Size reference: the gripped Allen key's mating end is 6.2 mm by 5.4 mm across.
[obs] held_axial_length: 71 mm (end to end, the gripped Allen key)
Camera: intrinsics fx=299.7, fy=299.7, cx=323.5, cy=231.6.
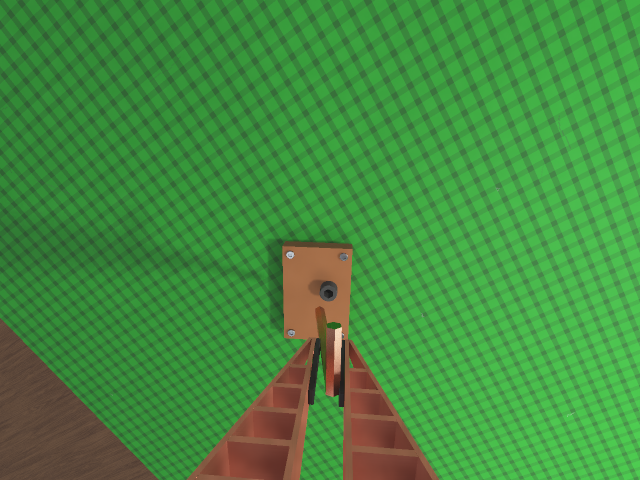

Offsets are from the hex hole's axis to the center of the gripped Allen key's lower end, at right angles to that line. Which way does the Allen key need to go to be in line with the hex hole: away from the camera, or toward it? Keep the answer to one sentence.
It needs to go toward the camera.

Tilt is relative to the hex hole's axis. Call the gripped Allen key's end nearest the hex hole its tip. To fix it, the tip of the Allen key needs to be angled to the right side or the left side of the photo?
It needs to be angled to the right side.

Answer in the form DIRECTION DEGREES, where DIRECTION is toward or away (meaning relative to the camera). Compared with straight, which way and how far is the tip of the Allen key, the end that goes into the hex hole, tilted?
away 9

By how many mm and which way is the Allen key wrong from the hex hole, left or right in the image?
4.1 mm left
